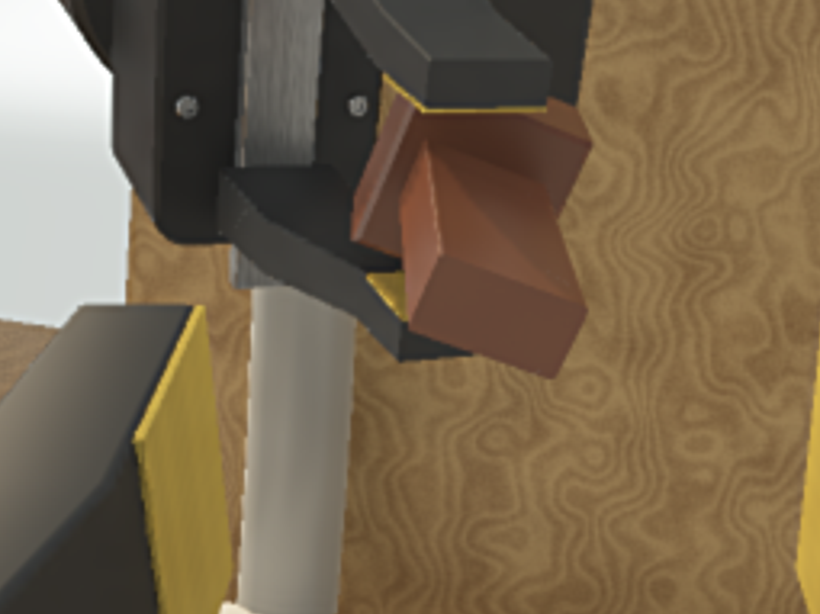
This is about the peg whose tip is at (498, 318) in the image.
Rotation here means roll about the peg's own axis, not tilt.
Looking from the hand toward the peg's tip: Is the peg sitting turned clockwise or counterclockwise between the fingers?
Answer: counterclockwise
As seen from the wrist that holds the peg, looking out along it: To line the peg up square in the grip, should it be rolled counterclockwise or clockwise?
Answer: clockwise
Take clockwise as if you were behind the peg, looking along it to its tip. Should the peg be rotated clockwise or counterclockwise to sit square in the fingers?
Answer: clockwise
